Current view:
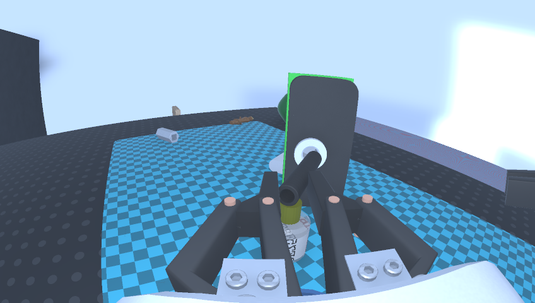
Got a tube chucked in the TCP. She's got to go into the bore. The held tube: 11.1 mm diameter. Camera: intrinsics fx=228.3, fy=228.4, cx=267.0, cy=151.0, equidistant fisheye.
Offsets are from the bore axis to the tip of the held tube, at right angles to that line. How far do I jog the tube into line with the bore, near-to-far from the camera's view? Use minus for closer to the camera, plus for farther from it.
+4 mm

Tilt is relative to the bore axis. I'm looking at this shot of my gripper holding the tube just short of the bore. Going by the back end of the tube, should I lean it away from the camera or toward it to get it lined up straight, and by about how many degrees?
Away from the camera, 9°

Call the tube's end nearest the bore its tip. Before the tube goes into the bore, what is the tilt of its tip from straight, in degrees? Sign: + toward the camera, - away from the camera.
-9°

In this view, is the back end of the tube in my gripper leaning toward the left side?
Yes

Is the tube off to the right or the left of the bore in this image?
The right

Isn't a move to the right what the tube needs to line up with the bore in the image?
No

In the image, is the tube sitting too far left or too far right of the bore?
Right
